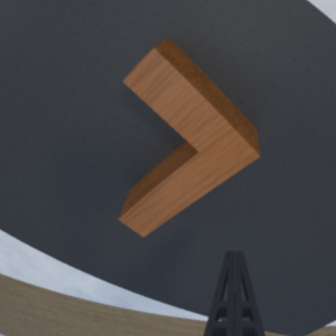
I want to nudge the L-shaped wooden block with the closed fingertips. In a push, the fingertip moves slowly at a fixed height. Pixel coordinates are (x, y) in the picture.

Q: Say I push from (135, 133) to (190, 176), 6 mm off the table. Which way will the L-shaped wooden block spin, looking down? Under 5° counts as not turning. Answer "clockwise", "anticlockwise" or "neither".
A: anticlockwise
